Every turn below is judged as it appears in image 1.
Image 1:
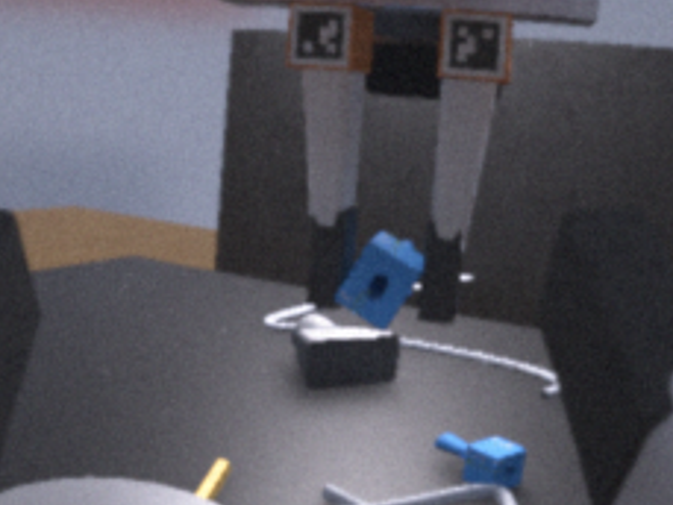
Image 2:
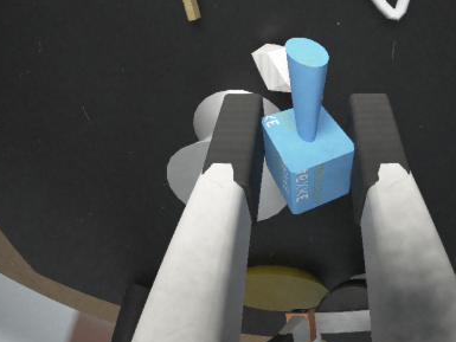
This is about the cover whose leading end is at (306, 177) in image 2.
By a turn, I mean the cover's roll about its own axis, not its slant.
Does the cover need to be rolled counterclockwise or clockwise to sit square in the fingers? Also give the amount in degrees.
26° counterclockwise

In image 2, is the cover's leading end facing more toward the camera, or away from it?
Away

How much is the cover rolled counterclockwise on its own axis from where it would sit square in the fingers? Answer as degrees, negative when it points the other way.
-26
